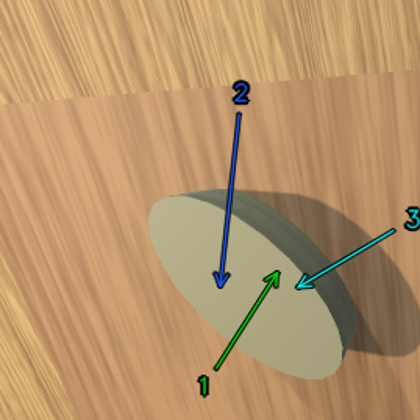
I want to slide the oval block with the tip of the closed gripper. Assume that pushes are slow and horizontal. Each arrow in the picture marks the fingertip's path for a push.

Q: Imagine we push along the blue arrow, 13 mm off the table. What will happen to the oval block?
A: It slides, and turns counterclockwise by about 50° (seen from above).
